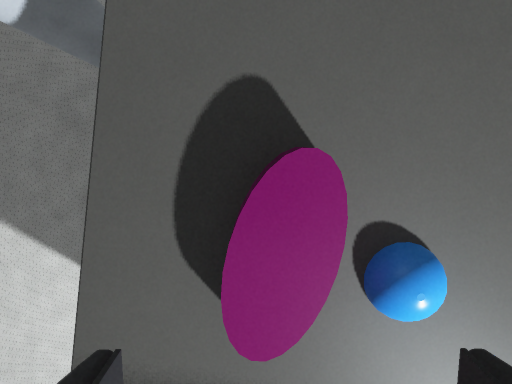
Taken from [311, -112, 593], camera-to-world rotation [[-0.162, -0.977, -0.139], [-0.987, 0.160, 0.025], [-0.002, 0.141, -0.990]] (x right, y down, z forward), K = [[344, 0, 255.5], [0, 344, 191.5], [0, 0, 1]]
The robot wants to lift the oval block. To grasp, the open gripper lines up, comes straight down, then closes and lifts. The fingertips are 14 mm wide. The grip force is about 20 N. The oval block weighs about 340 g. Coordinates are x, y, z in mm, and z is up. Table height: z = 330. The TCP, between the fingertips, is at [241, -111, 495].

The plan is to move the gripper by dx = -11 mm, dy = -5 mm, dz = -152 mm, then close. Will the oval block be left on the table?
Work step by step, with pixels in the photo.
Open fingertips: [211, 249] and [348, 249]
Their height above the table: 14 mm
Way in: clear.
The fingers overlap it by 28 mm from their tips.
Width at the pads: 80 mm
Once gripped, the pads press on it about 10° from head-on.
Weight: about 340 g
Center of mass: [281, 249], 2 mm horizontally from the middle of where it's gripped
The pads can hold that.
Answer: No
